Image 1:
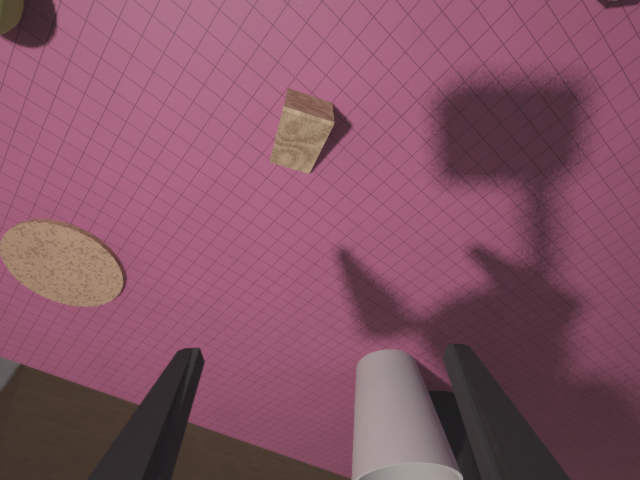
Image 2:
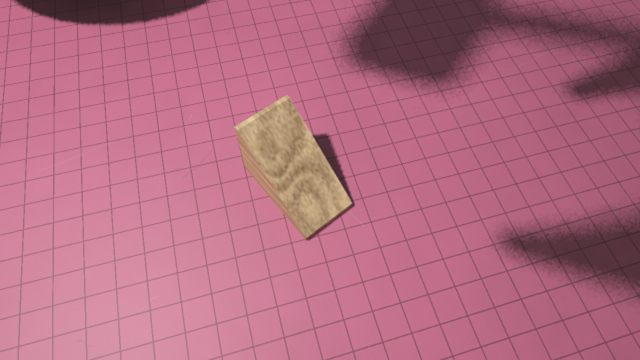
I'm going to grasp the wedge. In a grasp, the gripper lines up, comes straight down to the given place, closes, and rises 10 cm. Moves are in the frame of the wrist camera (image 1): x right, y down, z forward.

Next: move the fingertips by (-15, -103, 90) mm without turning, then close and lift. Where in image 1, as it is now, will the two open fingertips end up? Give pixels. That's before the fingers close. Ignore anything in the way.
(228, 117) and (359, 114)

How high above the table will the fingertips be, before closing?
10 mm

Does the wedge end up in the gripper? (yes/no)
yes

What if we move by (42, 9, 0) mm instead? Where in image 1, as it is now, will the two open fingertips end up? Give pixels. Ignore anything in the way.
(341, 383) and (583, 380)

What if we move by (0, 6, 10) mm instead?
(212, 363) and (434, 359)
